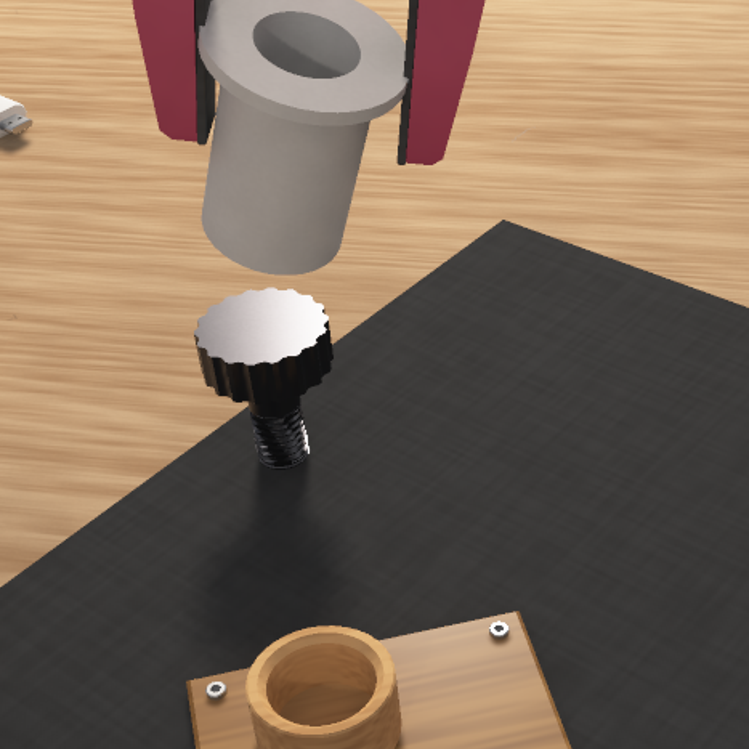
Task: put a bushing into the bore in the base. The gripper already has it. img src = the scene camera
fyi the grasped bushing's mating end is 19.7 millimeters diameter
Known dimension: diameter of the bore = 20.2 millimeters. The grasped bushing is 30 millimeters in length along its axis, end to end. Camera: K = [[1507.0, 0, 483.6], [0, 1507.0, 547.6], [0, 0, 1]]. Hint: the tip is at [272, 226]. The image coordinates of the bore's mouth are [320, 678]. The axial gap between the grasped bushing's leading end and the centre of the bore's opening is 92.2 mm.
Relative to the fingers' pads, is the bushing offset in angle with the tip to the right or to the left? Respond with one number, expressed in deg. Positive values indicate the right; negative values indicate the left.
-9
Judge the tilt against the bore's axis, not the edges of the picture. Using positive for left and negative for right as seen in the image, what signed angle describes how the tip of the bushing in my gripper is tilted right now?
15°
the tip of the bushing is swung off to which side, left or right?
left
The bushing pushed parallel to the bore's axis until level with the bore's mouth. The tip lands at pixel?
[343, 670]
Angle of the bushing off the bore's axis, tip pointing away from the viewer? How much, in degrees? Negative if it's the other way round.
12
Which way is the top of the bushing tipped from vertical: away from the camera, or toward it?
toward
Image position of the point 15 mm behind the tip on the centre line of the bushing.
[288, 140]
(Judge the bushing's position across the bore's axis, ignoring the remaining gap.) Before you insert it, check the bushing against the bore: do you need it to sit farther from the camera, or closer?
Closer
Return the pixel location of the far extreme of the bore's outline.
[314, 639]
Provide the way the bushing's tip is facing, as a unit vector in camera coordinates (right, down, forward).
[-0.25, 0.60, 0.76]
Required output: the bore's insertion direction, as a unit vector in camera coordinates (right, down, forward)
[0.04, 0.73, 0.68]
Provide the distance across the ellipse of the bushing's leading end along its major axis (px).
142 px
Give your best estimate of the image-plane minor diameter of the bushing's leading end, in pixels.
91 px
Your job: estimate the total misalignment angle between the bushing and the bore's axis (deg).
19 degrees
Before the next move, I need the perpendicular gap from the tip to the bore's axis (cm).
0.4 cm
